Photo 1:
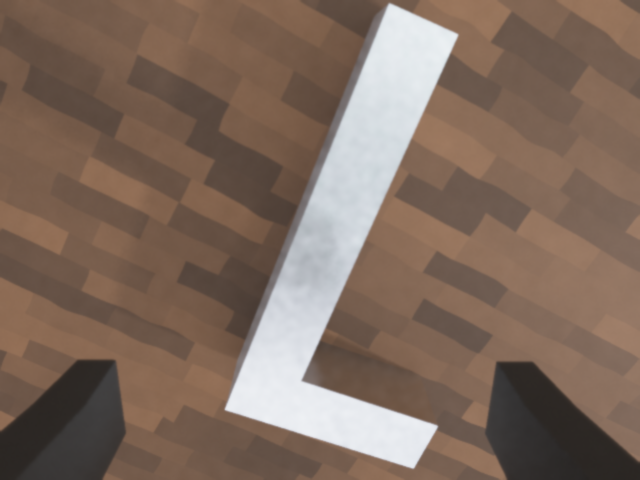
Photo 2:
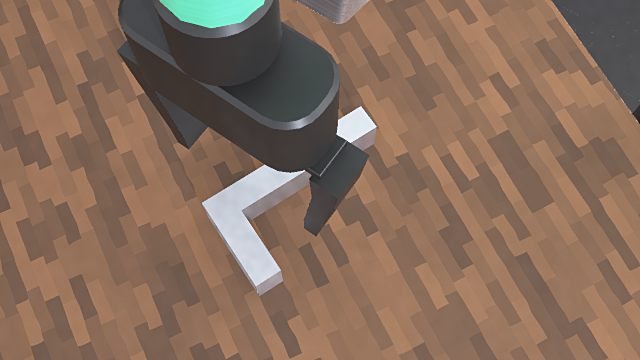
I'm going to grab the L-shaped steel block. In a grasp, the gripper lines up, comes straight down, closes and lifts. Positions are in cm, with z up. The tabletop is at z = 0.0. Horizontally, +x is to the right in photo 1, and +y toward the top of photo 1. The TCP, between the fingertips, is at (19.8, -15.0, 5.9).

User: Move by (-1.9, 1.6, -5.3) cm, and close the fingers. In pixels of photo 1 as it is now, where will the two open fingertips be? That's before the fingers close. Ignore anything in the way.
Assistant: (116, 257) and (385, 260)

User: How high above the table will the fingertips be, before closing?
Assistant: 0.7 cm

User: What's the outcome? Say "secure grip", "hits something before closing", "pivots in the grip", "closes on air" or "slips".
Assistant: secure grip

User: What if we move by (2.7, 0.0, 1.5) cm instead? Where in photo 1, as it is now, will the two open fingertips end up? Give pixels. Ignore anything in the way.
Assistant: (222, 442) and (639, 442)
